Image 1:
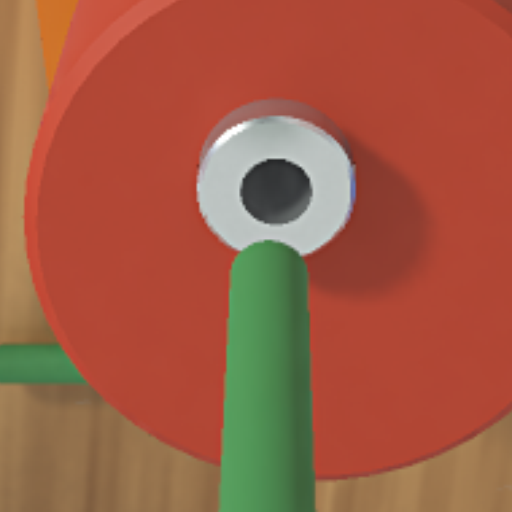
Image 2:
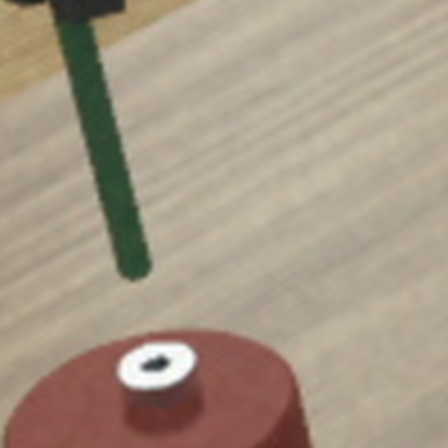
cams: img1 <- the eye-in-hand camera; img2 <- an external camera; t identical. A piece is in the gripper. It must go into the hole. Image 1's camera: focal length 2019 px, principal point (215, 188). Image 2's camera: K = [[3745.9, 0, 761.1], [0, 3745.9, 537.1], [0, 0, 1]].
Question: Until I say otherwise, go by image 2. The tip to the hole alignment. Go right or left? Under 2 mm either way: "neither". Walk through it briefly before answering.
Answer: Tip at (136, 275), hole at (156, 364)
Gap along the axis ≈ 18.0 mm
Pushed straight in, it lands at (158, 360)
Its miss has a component of 3.0 px right
Scale that way ≈ 5.74 px/mm
Offset = 3.0 / 5.74 = 0.5 mm
Final answer: neither
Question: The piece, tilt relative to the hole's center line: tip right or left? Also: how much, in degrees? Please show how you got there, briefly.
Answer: Tip at (136, 275)
30 mm back along its center line: (99, 126)
If it were straight, that would be at (99, 126)
The difference has a component of 0.0 px right
At about 5.99 px/mm, that's 0.0 / 5.99 = 0.0 mm
Its back end leans asin(0.0 / 30) = 0° that way
Final answer: 0°
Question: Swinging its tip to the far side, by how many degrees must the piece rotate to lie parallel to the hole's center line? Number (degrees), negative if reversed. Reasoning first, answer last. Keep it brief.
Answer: If it were straight, the piece would be seen about 59° from end-on
It's seen about 59° from end-on
Its back end leans 59 - 59 = 0°
Final answer: 0
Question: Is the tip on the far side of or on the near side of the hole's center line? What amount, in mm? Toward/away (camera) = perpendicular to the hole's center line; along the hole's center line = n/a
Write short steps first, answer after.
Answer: Image 2: tip at (136, 275), hole at (156, 364)
Image 1: tip at (269, 270), hole at (276, 192)
Let g be the gap along the axis, d the offset away from image 2's camera, and s the offset to the right in image 2
s ≈ 0.5 mm
In image 2 it looks 15.8 mm out along the axis: 0.85 g + 0.53 d = 15.8
In image 1 it looks -0.5 mm across the axis (right is positive): -0.82 d + 0.57 s = -0.5
Solving: g = 18.0 mm, d = 1.0 mm
Final answer: Far side, 1.0 mm
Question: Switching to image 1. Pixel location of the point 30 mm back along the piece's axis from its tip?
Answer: (267, 469)
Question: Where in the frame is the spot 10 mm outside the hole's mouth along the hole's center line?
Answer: (276, 239)
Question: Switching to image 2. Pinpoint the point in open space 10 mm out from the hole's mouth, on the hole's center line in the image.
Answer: (144, 317)
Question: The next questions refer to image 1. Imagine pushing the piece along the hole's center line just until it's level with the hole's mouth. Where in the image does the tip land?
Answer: (269, 181)
